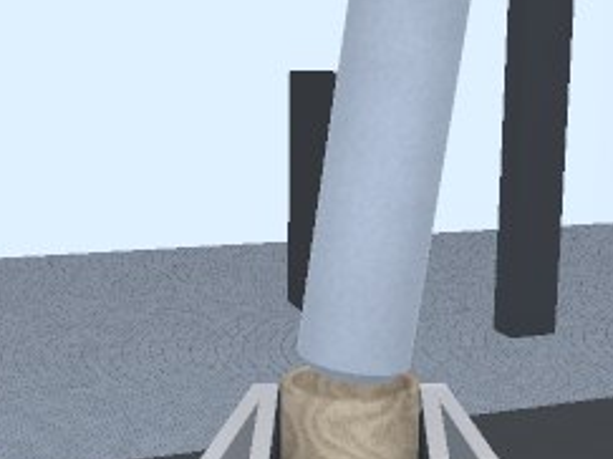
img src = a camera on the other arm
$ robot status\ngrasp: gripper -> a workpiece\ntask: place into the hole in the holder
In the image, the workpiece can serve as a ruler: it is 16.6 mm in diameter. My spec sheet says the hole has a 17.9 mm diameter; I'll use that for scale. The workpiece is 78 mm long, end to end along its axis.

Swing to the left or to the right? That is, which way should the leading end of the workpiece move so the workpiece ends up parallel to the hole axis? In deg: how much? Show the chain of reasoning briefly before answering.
Leading end at (351, 369)
50 mm back along its center line: (406, 21)
If it were straight, that would be at (358, 18)
The difference has a component of 47.2 px to the right
At about 7.28 px/mm, that's 47.2 / 7.28 = 6.5 mm
Its rear end leans asin(6.5 / 50) = 7° that way, so its leading end points to the left
Answer: 7° right
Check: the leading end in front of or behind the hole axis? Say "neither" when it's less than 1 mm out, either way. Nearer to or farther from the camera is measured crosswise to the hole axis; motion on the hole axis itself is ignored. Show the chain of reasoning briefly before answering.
Leading end at (351, 369), hole at (351, 380)
Gap along the axis ≈ 3.2 mm
Pushed straight in, it lands at (350, 391)
Its miss has a component of 10.3 px toward the viewer
Scale that way ≈ 1.98 px/mm
Offset = 10.3 / 1.98 = 5.2 mm
Answer: In front
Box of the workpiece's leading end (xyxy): [308, 356, 393, 384]
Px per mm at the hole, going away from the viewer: 1.9
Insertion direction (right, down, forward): [-0.02, 0.99, 0.15]
